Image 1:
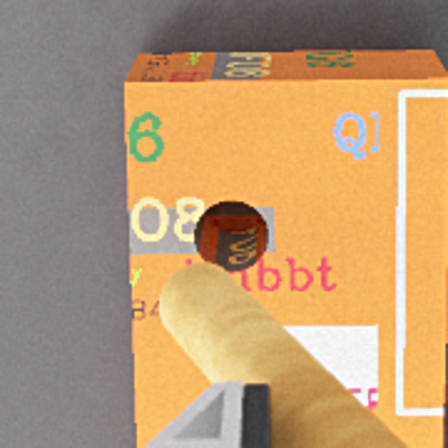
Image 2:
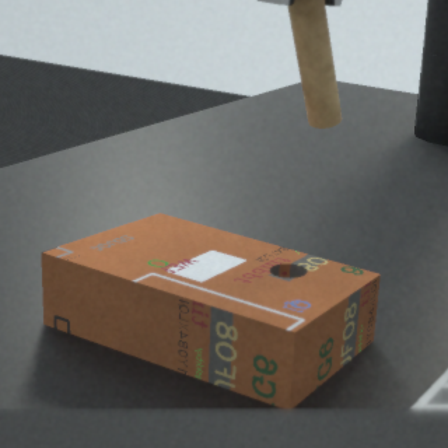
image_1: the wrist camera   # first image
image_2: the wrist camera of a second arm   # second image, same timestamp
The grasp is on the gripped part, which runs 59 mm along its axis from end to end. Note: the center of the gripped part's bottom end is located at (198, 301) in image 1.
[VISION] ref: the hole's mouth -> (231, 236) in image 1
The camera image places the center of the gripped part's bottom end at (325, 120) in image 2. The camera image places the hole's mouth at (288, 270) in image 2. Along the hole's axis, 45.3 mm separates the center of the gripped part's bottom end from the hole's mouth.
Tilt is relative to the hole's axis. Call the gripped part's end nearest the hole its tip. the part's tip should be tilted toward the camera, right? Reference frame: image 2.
yes
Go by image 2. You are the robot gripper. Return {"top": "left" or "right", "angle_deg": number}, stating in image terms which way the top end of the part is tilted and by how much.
{"top": "left", "angle_deg": 12.0}
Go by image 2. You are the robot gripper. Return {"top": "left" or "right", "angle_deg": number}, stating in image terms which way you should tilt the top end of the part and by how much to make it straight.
{"top": "right", "angle_deg": 12.0}
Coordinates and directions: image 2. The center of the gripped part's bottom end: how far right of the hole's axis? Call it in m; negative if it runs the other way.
0.0071
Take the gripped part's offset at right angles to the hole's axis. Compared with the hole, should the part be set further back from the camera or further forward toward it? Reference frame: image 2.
Further back
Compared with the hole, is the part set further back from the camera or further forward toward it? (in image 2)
Further forward
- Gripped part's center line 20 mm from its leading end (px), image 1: (263, 372)
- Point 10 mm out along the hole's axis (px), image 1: (229, 259)
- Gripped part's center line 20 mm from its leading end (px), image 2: (314, 51)
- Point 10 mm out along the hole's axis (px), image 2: (290, 238)
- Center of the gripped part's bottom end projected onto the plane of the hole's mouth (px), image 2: (313, 274)
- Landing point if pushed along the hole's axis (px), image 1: (214, 189)
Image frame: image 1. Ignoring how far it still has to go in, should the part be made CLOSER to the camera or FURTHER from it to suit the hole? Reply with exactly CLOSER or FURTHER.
FURTHER
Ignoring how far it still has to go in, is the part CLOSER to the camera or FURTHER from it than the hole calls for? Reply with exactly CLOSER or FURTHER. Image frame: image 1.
CLOSER
